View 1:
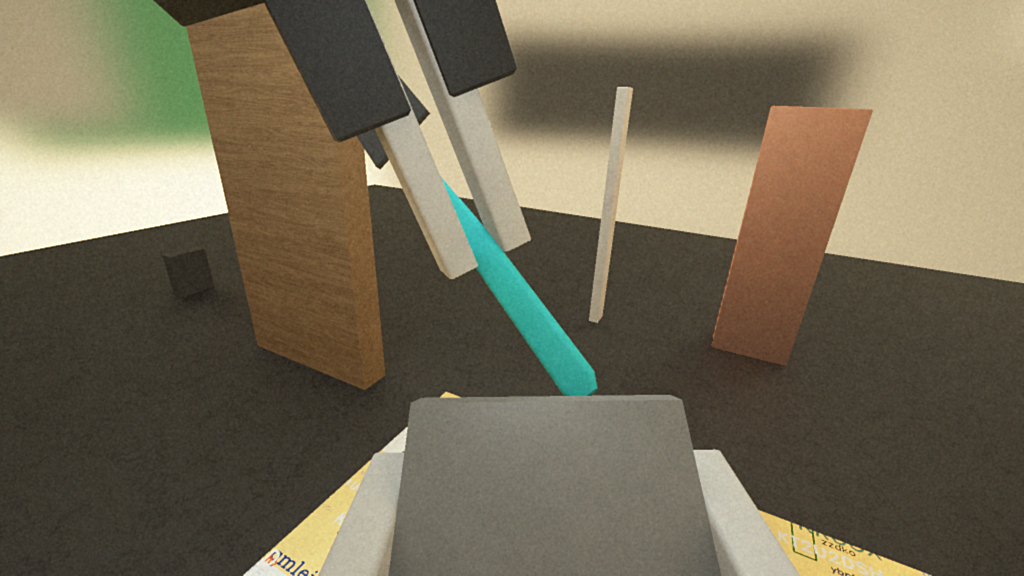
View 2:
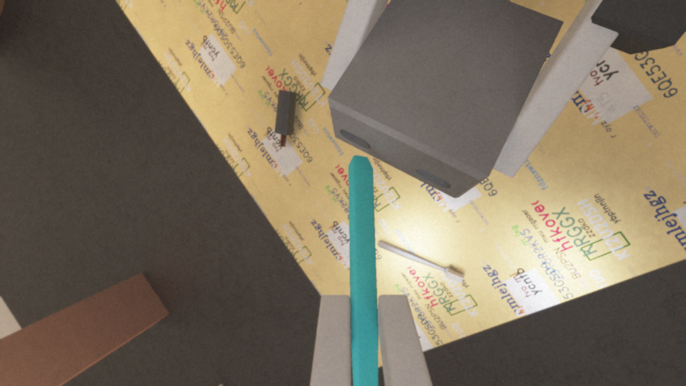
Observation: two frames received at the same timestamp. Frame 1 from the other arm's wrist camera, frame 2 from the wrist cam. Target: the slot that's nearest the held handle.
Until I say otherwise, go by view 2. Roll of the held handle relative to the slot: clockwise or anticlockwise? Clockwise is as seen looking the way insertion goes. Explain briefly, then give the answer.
Across its leading end, its midline runs from (353,155) to (367,158)
Matched to the slot, that would run from (352,157) to (368,156)
So it's rolled about 32° clockwise
Final answer: Clockwise
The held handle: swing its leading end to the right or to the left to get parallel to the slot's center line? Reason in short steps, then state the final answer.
Leading end at (360,157)
50 mm back along its center line: (363,298)
If it were straight, that would be at (288,277)
The difference has a component of 73.9 px to the right
At about 2.95 px/mm, that's 73.9 / 2.95 = 25.1 mm
Its back end leans asin(25.1 / 50) = 30° that way, so its leading end points to the left
Final answer: Right
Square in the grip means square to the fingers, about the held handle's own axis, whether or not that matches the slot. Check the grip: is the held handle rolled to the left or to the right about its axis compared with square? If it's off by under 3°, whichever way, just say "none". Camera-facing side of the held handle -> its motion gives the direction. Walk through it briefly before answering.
Across its leading end, its midline runs from (353,155) to (367,158)
Square in the fingers, that would run from (352,157) to (368,156)
So it's rolled about 30° to the right
Final answer: Right
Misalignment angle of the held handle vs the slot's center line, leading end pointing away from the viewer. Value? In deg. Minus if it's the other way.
5
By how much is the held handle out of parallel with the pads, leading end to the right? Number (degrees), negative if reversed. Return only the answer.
0
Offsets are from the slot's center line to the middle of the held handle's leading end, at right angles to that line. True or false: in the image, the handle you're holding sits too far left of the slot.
False
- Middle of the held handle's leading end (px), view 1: (588,396)
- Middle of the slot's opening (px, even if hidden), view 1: (612,418)
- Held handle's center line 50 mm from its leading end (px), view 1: (491,262)
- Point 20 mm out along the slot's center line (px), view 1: (602,343)
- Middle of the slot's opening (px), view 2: (355,139)
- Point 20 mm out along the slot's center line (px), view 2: (328,183)
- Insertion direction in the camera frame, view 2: [0.50, -0.84, 0.19]
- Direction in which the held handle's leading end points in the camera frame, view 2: [-0.01, -0.97, 0.23]
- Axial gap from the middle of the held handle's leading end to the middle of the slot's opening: 5.4 mm
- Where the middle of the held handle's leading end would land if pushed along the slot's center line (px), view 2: (367,145)
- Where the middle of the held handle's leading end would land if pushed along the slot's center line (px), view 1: (590,417)
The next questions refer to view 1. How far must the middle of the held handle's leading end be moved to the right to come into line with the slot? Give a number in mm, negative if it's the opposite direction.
5.2
